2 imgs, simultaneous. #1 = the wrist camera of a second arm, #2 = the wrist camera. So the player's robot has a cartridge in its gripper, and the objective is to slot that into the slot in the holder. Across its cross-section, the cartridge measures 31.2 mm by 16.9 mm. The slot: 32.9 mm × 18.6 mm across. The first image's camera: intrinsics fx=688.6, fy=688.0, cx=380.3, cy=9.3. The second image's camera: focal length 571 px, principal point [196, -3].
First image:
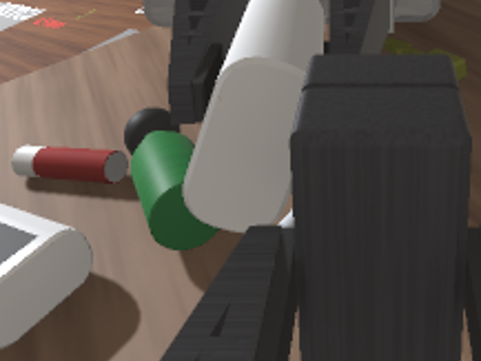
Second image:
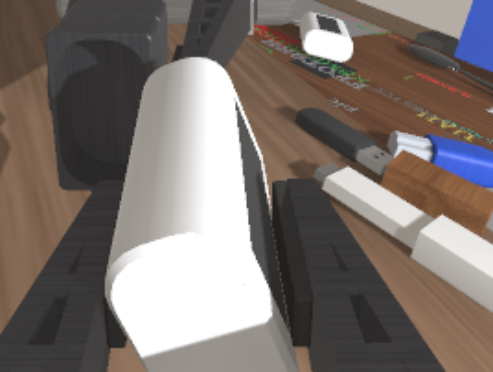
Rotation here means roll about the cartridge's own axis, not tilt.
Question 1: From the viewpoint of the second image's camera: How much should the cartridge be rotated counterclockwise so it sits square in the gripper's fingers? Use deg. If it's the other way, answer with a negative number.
-20
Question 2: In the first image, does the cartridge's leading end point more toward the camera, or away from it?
toward
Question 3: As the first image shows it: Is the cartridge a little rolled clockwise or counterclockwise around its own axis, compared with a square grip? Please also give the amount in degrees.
clockwise, 20 degrees
